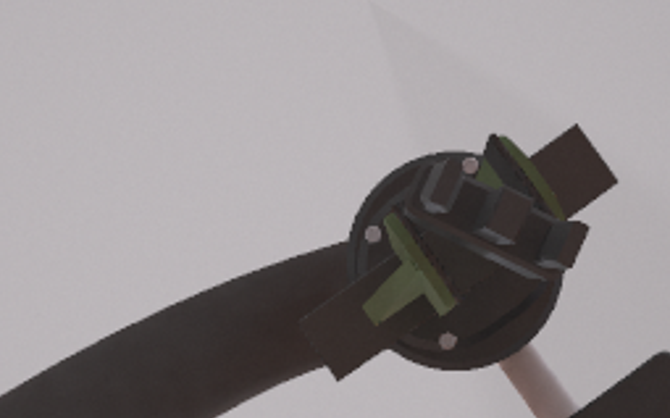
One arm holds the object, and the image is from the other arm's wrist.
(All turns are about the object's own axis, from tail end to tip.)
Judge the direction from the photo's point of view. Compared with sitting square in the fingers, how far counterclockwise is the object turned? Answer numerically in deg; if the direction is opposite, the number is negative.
30
